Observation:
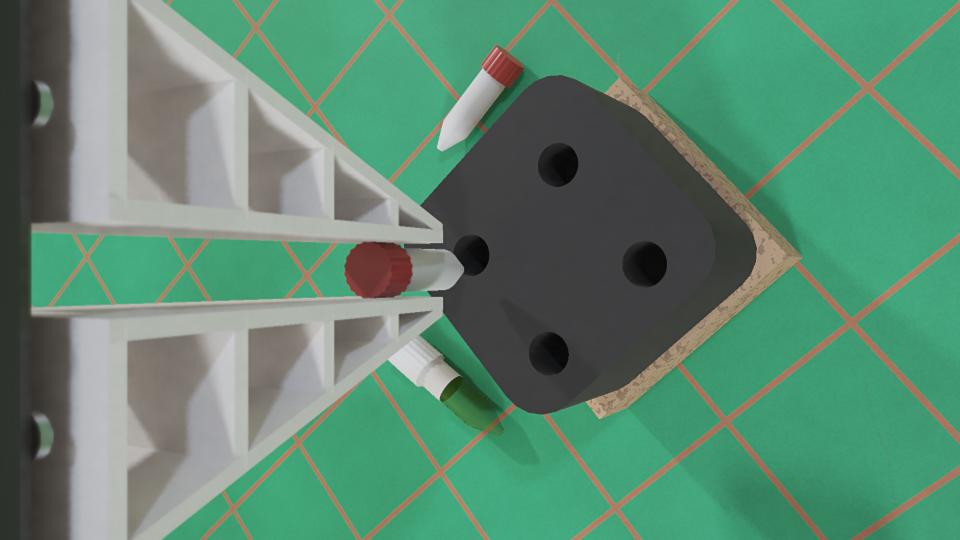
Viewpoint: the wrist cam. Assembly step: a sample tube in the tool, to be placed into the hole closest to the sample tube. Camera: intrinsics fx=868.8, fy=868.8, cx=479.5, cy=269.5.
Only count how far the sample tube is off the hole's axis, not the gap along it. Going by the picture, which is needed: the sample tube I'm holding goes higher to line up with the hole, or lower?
higher
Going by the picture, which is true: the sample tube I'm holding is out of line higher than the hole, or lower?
lower
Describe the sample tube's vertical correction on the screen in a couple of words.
Move it up
